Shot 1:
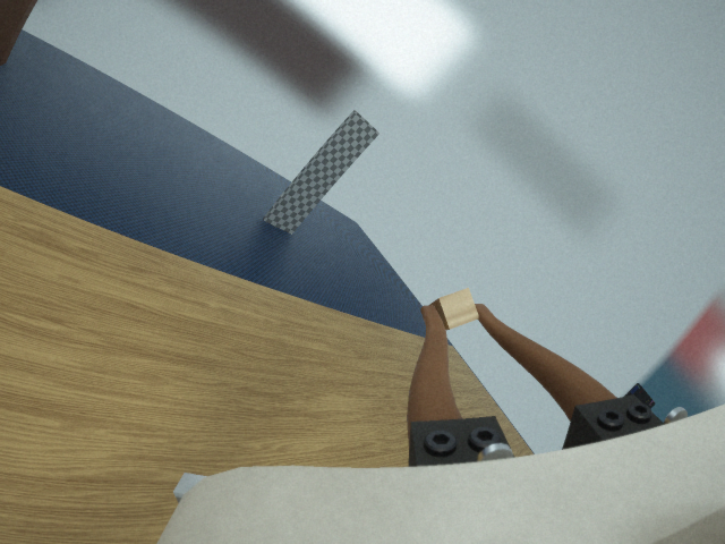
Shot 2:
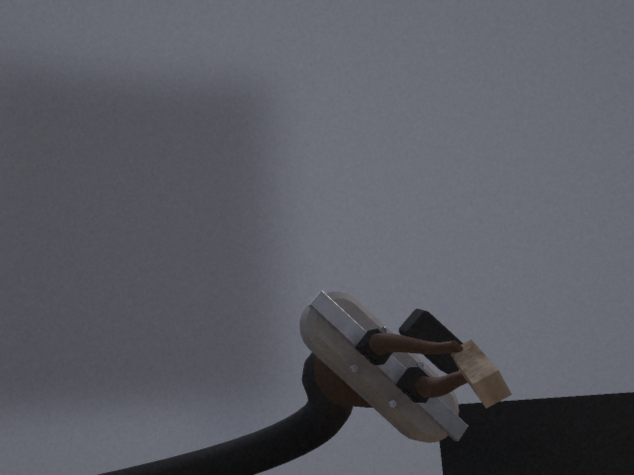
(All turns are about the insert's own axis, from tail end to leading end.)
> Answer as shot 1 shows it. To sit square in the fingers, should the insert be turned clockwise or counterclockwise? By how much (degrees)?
Clockwise, 17.4 deg
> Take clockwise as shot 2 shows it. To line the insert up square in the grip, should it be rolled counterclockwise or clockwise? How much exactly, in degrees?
Counterclockwise, 17.4 deg
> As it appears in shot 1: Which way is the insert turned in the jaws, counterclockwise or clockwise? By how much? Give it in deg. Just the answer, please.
Counterclockwise, 17.4 deg
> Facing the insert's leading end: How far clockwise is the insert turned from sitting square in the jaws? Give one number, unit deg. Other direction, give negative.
17.4
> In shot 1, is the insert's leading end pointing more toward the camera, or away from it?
Away
